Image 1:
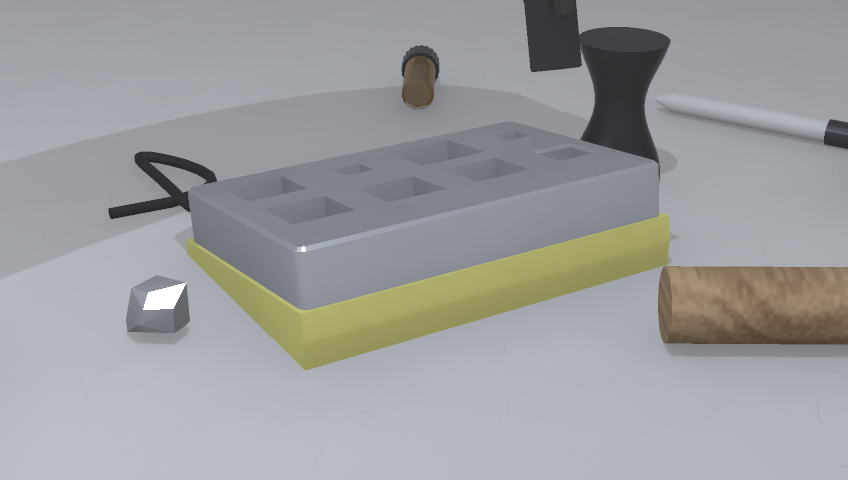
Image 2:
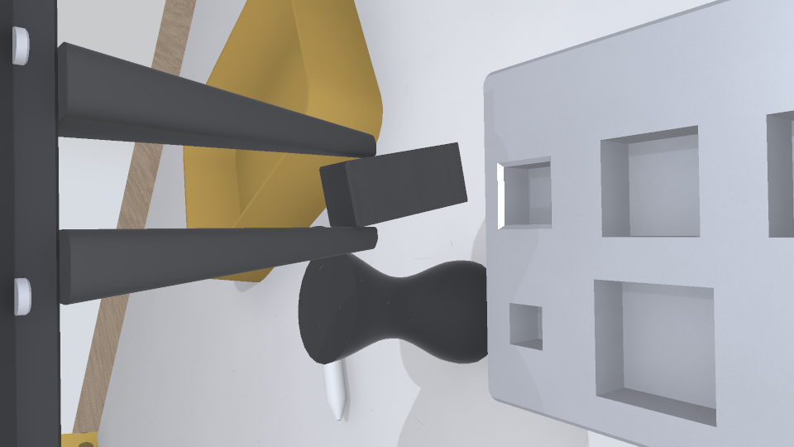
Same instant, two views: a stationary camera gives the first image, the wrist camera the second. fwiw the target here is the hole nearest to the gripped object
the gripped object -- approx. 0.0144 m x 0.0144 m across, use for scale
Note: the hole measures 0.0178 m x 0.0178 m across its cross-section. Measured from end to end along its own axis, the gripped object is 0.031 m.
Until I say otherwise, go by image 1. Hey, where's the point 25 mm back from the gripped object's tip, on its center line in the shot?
[550, 5]
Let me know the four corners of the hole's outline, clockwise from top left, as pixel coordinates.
[534, 151], [569, 143], [596, 151], [561, 159]
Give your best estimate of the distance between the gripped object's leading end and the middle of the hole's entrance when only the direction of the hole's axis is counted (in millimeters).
35.0 mm
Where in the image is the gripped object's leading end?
[556, 69]
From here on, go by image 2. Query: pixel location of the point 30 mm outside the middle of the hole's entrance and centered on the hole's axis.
[446, 191]
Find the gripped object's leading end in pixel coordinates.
[446, 174]
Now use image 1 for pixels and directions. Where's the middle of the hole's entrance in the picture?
[565, 151]
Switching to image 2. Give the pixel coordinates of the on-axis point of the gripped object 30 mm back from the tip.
[341, 195]
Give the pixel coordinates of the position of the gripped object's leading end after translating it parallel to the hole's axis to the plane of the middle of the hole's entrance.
[539, 179]
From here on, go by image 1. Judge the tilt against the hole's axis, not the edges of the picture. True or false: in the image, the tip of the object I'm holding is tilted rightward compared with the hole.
True
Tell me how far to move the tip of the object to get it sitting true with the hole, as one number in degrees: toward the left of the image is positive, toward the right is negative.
3°
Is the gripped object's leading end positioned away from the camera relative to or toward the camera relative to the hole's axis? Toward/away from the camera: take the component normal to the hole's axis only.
Toward
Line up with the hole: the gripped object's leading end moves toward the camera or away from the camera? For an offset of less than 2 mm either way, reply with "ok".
Away
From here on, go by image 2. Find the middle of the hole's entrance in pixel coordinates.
[523, 194]
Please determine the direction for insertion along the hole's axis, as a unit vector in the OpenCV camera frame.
[0.81, -0.01, 0.59]
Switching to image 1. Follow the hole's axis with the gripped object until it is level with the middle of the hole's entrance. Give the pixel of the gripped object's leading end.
[559, 155]
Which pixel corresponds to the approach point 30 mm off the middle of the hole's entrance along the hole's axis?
[563, 78]
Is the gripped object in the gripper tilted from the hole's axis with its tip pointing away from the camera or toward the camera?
Toward
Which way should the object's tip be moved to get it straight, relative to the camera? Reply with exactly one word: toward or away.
away
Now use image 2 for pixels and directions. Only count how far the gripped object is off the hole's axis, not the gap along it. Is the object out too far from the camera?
No
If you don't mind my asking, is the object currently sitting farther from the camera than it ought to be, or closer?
closer
